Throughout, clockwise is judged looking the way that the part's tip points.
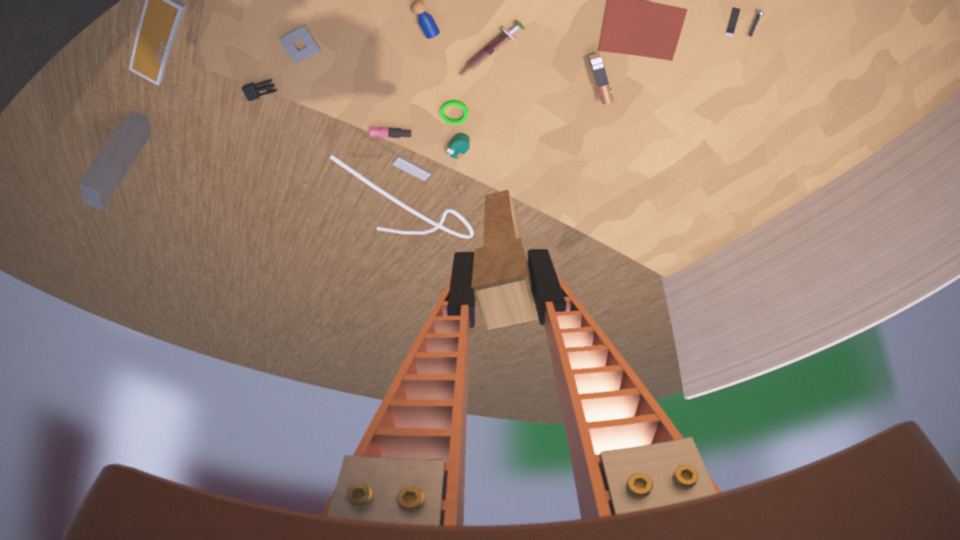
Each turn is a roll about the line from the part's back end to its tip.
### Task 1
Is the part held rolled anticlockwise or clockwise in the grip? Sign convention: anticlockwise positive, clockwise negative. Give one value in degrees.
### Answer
13
